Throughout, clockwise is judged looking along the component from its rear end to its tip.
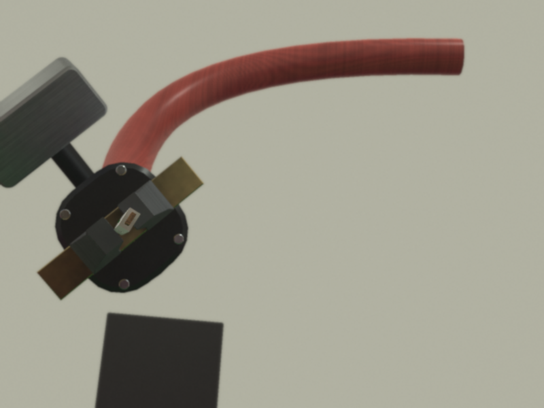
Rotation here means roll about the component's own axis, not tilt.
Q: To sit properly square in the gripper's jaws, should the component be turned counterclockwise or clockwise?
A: Counterclockwise

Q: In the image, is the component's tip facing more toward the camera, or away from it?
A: Toward

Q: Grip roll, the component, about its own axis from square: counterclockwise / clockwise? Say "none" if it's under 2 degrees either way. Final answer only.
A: Clockwise
